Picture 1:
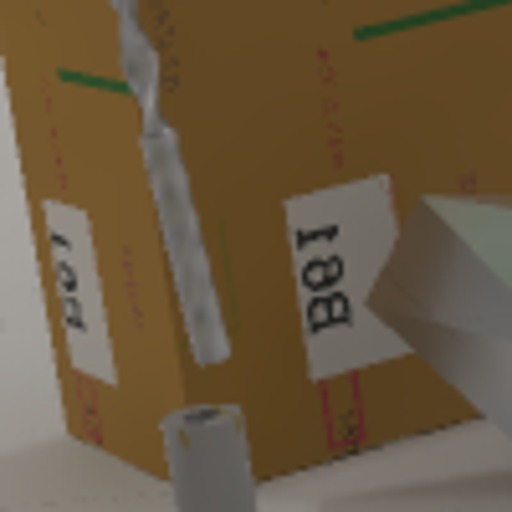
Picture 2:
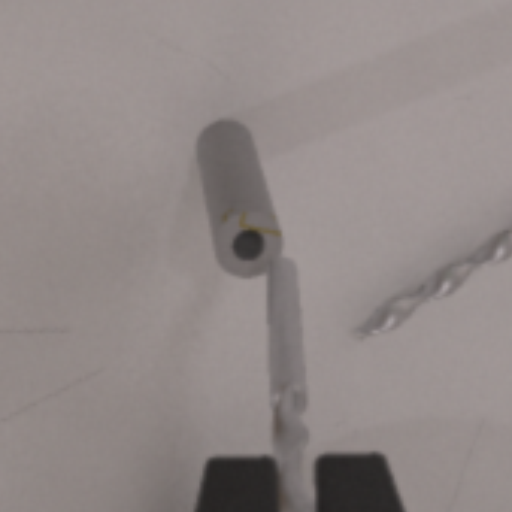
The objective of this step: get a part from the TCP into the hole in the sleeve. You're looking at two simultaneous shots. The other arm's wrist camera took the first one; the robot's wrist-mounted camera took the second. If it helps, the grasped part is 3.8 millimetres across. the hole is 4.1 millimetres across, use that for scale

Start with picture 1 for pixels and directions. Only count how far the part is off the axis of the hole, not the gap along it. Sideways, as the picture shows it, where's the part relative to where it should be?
Too far right
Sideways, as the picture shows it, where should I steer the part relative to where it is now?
Further left
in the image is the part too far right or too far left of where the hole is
too far right
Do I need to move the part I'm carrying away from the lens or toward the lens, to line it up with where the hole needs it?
I need to move it away from the lens.
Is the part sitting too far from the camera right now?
No
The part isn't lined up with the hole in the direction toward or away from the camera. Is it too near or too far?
Too near
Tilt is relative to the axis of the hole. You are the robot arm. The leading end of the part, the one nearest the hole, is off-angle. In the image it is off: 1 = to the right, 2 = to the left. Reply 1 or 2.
1
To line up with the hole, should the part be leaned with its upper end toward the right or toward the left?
Its upper end should be leaned toward the right.
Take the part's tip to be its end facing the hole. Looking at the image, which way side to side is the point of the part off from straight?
Right
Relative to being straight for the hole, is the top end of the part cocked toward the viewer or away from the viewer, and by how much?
Away from the viewer, 5°
